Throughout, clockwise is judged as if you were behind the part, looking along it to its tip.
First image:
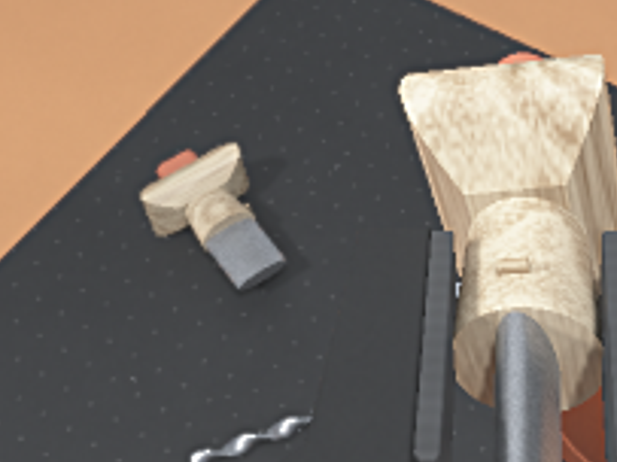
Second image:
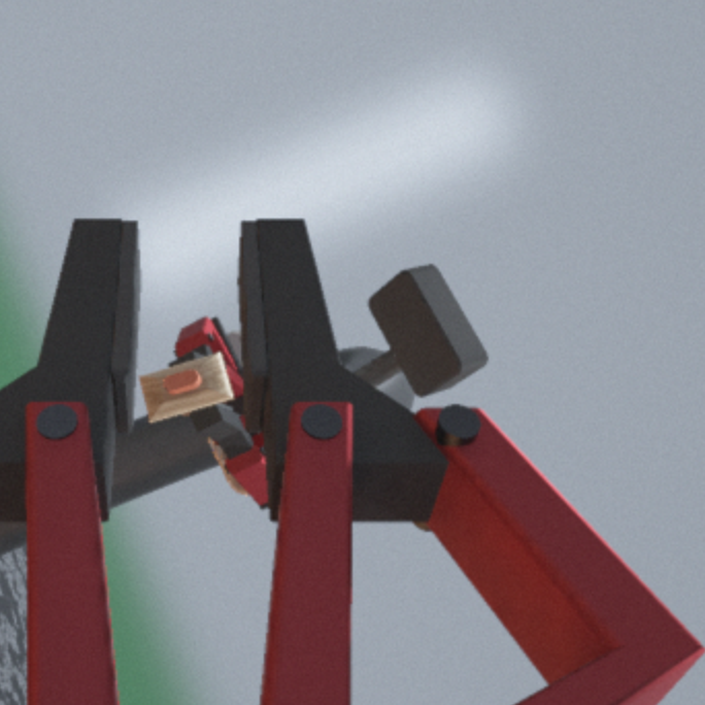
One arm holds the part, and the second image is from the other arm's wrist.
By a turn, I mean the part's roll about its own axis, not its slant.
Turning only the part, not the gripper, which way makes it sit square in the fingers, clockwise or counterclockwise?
Clockwise
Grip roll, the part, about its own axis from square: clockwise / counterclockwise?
Counterclockwise
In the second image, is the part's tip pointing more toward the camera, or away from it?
Toward
